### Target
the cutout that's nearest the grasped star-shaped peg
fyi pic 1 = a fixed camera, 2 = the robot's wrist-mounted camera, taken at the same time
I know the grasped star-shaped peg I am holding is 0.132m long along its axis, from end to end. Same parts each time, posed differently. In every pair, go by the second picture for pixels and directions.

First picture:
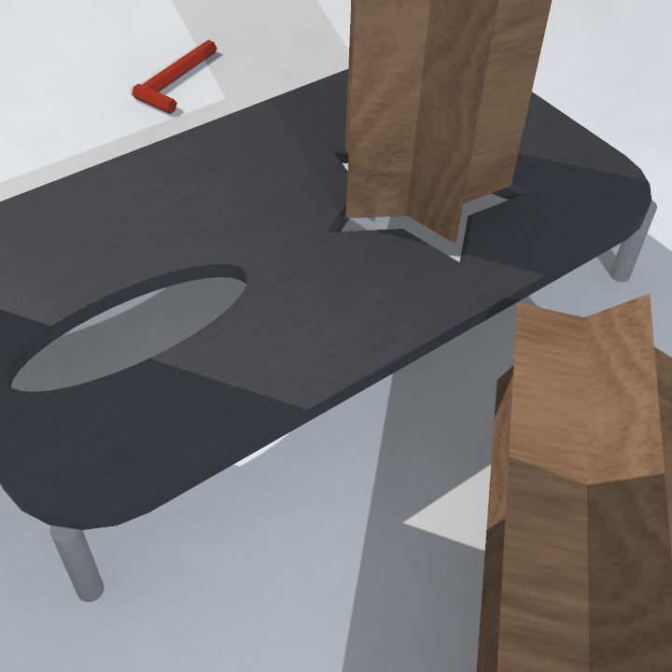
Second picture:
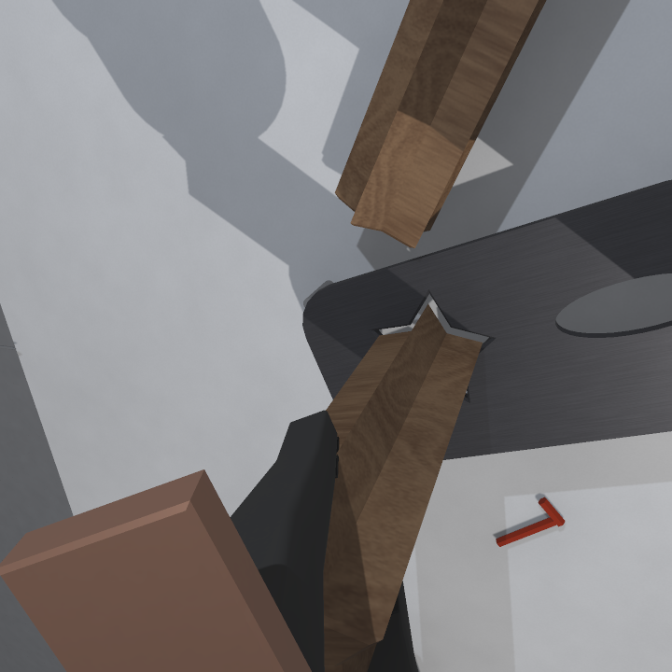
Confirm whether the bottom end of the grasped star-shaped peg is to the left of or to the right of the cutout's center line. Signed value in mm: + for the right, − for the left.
0
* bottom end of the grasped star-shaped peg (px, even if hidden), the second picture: (430,352)
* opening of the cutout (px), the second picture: (430,352)

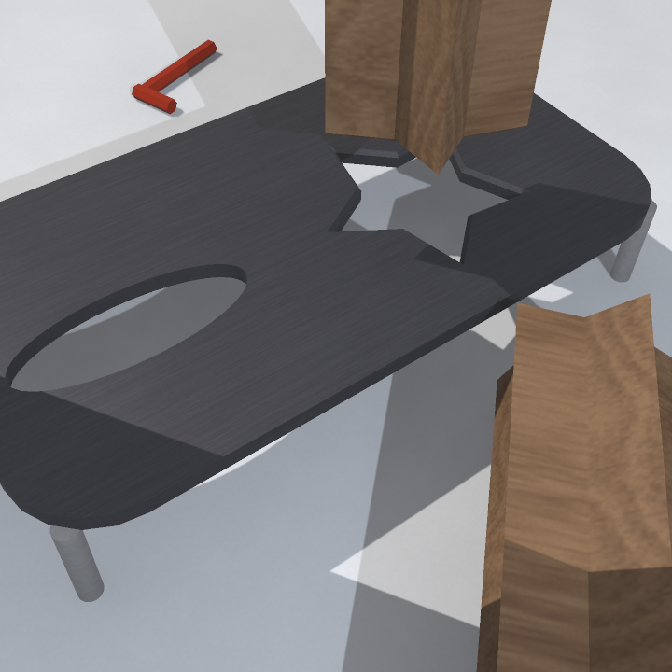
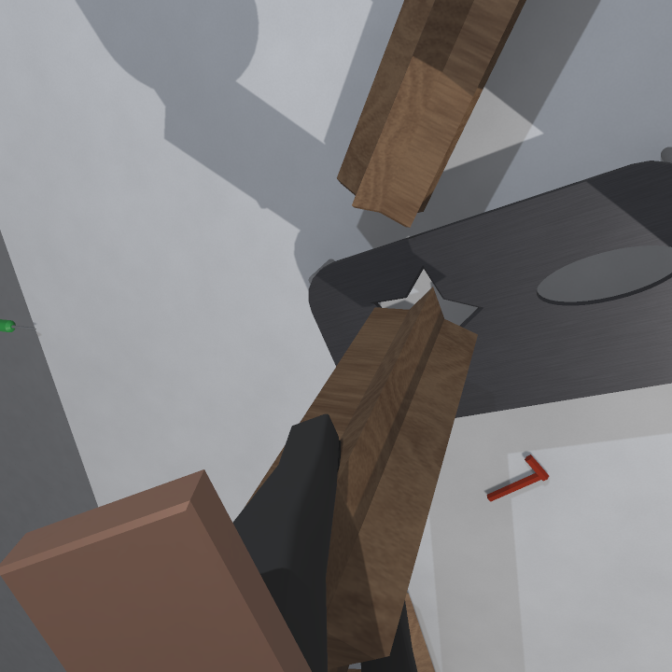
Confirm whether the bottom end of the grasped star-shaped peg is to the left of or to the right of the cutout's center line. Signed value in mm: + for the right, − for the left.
+1
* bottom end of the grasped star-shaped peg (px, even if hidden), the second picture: (422,333)
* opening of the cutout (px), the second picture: (425,322)

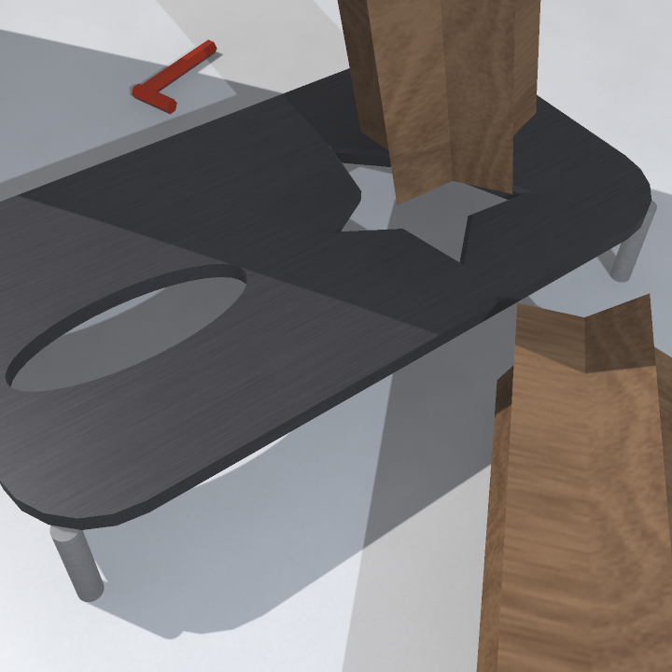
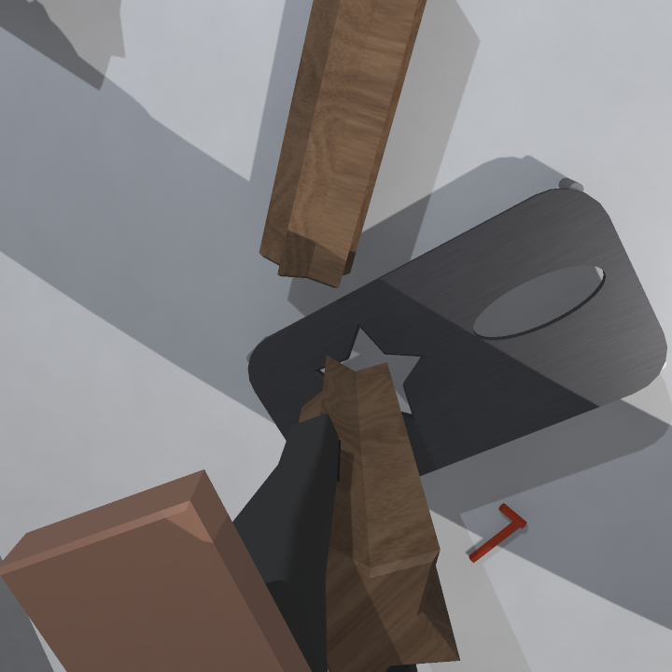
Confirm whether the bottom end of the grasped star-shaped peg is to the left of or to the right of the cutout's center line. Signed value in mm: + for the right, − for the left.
-5
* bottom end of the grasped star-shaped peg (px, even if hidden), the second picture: (351,397)
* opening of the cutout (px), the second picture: (371,381)

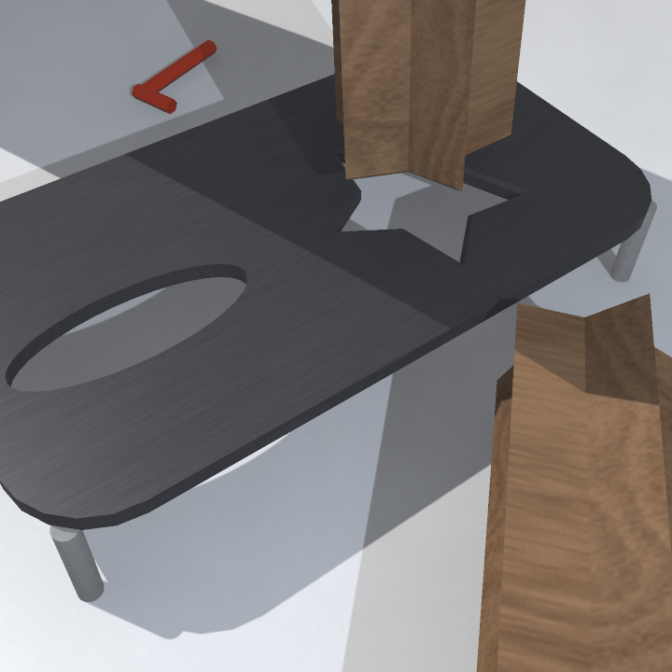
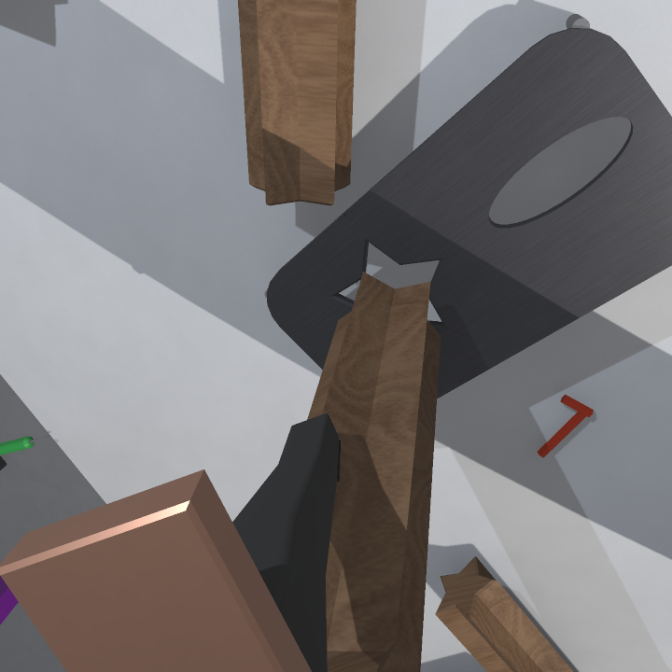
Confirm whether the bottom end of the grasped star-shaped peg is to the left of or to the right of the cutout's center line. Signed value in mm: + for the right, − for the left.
+2
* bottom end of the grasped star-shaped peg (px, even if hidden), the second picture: (391,313)
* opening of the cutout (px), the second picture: (392,295)
